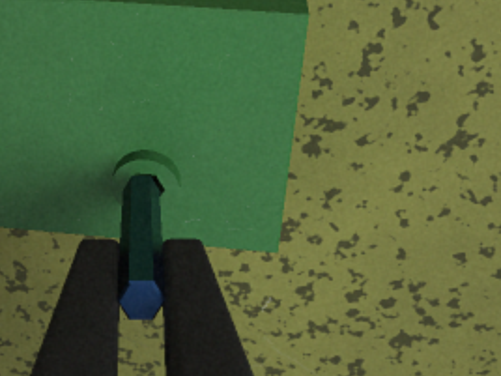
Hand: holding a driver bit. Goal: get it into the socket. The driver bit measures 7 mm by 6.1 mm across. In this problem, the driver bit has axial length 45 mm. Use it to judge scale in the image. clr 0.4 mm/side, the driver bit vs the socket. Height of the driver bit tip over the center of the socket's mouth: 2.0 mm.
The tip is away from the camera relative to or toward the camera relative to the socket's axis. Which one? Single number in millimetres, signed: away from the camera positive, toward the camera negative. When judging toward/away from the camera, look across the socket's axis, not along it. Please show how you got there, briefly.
Tip at (141, 189), socket at (145, 188)
Gap along the axis ≈ 2.0 mm
Pushed straight in, it lands at (142, 183)
Its miss has a component of 4.2 px toward the camera
Scale that way ≈ 4.18 px/mm
Offset = 4.2 / 4.18 = 1.0 mm
So: -1.0
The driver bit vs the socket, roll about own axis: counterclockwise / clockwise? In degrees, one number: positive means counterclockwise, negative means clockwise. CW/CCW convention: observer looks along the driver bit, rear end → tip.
3
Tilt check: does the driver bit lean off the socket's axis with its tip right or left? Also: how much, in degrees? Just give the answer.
4 deg left
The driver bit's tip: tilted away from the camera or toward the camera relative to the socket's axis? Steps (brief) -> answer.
If it were straight, the driver bit would be seen about 36° from end-on
It's seen about 20° from end-on
Its rear end leans 36 - 20 = 16° toward the camera, so its tip points away from the camera
So: away
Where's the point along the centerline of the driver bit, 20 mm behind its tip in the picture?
(141, 231)
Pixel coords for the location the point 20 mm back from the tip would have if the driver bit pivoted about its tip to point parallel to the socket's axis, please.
(128, 257)
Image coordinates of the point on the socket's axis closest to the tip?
(144, 194)
